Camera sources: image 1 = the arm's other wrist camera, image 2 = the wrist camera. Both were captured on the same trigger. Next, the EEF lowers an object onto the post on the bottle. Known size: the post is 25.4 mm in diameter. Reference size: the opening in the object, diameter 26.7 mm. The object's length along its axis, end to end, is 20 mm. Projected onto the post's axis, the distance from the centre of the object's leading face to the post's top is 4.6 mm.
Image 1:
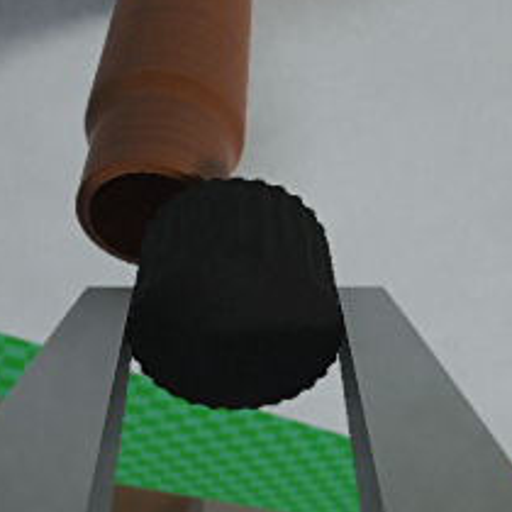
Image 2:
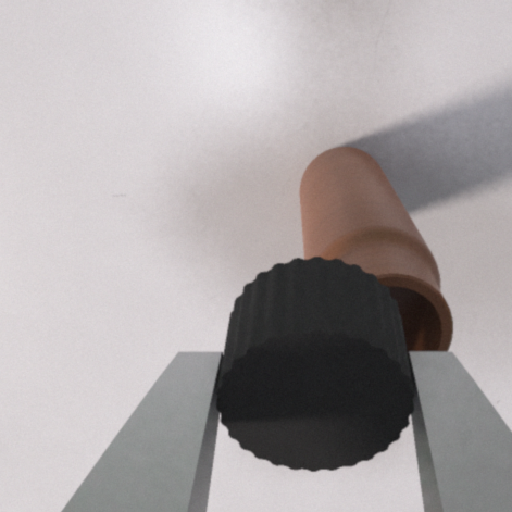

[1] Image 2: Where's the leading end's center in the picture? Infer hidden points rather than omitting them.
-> (315, 331)
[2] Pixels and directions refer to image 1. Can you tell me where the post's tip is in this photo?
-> (151, 220)
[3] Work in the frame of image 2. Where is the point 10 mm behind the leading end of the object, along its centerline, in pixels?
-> (315, 368)
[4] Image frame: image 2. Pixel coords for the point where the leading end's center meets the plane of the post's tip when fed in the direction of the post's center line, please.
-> (314, 320)
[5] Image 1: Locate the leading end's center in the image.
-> (235, 258)
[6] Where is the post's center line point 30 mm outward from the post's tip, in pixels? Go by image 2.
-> (416, 428)
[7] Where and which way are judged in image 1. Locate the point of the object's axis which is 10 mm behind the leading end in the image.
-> (235, 298)
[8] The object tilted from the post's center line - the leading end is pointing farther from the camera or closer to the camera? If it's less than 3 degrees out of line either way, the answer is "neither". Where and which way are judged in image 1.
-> Farther
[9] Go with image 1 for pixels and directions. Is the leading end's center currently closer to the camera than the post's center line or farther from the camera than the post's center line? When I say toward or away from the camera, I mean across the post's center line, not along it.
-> Farther
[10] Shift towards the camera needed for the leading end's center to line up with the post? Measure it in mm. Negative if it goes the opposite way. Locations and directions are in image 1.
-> +2
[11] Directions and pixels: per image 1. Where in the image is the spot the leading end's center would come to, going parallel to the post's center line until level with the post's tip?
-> (236, 238)
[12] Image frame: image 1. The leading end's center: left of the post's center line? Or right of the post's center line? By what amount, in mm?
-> 14 mm right
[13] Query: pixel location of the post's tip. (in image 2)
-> (388, 337)
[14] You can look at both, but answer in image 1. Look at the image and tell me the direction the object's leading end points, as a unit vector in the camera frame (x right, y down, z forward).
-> [0.00, -0.68, 0.73]
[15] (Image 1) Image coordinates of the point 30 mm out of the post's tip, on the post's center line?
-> (126, 374)
